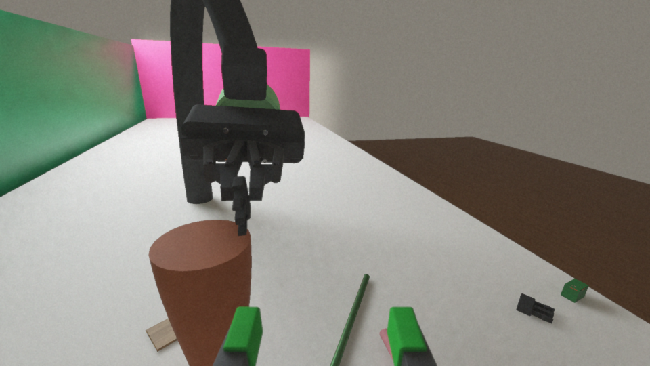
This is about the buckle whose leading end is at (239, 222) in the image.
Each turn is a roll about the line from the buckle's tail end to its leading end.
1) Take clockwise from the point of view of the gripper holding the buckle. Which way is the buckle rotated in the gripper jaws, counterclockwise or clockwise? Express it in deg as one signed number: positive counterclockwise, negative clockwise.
-7

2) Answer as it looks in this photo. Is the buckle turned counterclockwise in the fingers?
yes

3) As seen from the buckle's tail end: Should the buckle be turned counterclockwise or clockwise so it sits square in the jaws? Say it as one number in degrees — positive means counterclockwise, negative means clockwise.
+7

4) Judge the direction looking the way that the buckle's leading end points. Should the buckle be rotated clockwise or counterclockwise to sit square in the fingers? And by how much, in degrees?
counterclockwise, 7°
